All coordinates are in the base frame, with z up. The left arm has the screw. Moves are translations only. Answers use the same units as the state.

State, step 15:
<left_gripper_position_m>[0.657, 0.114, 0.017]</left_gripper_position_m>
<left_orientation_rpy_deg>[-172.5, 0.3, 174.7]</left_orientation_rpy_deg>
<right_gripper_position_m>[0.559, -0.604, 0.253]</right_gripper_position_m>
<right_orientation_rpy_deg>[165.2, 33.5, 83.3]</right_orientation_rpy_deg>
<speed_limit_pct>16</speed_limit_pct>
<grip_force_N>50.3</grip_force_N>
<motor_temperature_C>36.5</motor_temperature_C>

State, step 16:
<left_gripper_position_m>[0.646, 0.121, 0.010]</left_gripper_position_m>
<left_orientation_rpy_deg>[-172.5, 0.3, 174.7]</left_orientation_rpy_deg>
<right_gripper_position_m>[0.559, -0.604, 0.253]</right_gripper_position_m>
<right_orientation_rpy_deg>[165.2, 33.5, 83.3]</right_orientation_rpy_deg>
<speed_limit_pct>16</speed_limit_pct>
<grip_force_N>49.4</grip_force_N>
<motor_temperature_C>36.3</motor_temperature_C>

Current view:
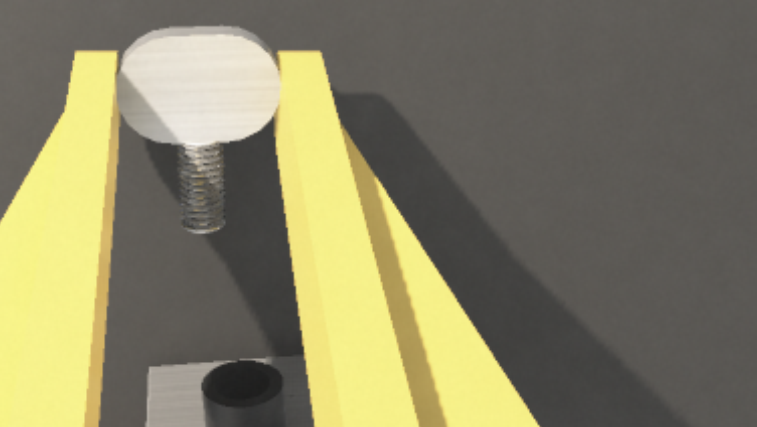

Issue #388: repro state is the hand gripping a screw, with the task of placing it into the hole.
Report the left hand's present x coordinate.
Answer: 0.646
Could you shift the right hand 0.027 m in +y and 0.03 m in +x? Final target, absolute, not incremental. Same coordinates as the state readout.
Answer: [0.589, -0.577, 0.253]
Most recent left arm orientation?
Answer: [-172.5, 0.3, 174.7]
